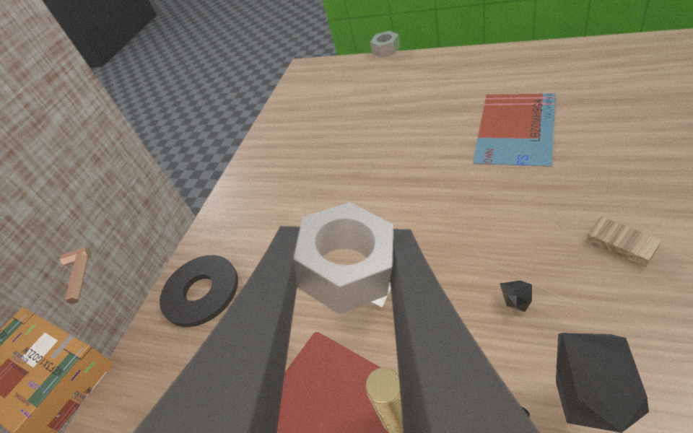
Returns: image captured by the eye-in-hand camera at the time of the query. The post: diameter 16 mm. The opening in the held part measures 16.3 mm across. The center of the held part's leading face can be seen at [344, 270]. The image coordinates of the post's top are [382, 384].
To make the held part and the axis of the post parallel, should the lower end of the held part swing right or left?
right
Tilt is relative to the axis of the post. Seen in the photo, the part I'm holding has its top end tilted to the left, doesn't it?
No
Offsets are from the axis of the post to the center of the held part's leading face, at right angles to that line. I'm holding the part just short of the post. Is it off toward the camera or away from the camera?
It's off toward the camera.
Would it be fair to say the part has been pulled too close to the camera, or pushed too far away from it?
pulled
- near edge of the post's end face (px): [389, 399]
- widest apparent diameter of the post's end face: 34 px
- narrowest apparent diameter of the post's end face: 33 px
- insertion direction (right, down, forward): [0.23, 0.66, 0.72]
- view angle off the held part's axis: 35.9°
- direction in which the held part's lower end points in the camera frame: [-0.02, 0.68, 0.74]
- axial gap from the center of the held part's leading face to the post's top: 84.7 mm
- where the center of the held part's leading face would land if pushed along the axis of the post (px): [390, 384]
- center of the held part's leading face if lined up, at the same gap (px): [333, 270]
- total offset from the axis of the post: 3.4 mm
